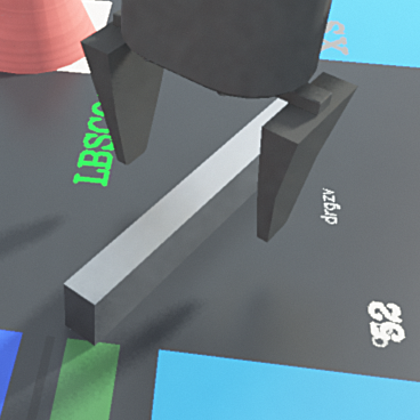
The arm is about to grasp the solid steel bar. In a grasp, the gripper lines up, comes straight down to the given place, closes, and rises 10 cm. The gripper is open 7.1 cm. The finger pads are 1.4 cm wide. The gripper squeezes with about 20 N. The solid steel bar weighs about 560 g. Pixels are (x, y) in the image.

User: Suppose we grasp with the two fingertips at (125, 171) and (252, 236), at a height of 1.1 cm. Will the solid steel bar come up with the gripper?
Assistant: Yes
